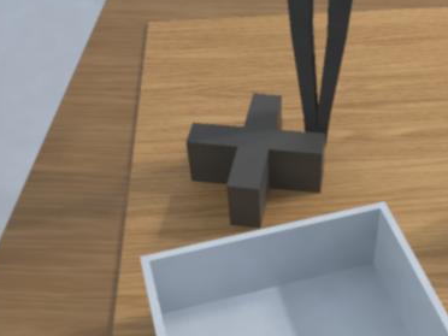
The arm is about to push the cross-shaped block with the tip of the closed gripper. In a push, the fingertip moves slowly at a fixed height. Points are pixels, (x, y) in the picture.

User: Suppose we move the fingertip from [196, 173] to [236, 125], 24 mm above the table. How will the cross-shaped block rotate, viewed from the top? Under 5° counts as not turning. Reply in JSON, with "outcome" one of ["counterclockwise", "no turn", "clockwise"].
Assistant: {"outcome": "clockwise"}
